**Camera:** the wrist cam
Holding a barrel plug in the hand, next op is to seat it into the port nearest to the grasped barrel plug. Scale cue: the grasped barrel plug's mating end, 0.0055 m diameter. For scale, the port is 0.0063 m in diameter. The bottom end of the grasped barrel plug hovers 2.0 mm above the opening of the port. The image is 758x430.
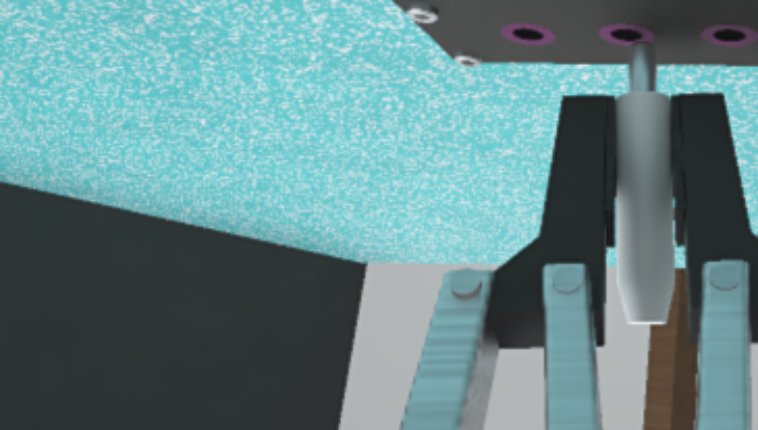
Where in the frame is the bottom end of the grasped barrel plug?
(642, 45)
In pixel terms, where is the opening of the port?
(626, 34)
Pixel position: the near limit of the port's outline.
(627, 28)
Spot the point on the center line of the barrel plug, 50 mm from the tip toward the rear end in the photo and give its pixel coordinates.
(646, 313)
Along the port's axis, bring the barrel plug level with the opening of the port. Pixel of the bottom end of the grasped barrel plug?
(642, 35)
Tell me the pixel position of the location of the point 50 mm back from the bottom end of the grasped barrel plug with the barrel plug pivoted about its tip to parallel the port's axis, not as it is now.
(619, 312)
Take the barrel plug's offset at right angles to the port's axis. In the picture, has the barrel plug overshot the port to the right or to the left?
It has overshot to the right.
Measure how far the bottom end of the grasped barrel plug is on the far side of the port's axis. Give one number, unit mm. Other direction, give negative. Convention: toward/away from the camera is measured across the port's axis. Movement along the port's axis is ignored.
0
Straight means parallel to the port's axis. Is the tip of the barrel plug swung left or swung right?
It's swung left.
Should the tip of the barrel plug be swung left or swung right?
It should be swung right.
